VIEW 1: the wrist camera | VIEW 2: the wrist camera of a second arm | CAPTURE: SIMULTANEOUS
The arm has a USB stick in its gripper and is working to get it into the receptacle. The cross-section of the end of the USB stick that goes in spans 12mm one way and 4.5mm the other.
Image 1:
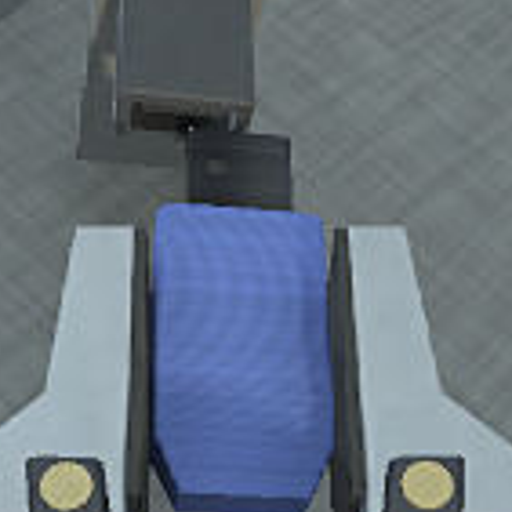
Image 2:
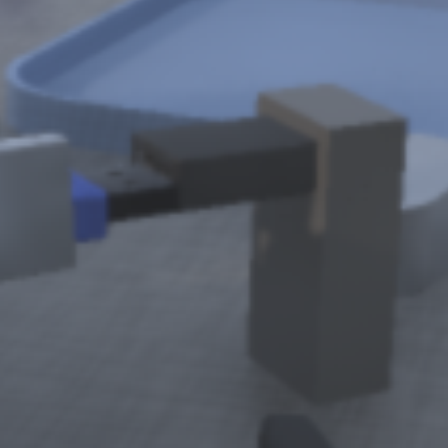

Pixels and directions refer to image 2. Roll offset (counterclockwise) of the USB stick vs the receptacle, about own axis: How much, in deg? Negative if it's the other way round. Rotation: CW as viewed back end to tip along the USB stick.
2
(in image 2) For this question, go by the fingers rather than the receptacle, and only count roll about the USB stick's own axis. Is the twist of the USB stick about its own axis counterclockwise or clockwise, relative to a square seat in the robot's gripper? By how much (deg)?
clockwise, 7°
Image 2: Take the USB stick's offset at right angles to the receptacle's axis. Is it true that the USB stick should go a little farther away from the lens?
Yes
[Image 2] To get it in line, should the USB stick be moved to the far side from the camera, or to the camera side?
To the far side from the camera, 5.9 mm.
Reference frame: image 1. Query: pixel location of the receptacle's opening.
[182, 120]
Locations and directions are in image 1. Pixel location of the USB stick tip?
[236, 142]
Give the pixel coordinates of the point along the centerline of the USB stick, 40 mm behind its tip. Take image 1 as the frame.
[241, 453]
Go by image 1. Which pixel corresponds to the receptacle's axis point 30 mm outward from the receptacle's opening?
[179, 340]
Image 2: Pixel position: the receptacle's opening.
[152, 172]
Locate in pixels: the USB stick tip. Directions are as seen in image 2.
[157, 188]
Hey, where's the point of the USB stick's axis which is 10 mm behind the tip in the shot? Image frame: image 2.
[95, 197]
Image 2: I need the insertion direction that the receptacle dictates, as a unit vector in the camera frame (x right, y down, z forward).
[0.88, -0.12, 0.47]
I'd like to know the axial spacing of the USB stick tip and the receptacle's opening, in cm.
0.24 cm
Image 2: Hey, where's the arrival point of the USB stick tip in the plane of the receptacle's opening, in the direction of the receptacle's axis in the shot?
[171, 186]
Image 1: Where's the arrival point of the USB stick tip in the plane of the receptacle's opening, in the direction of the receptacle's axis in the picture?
[235, 127]
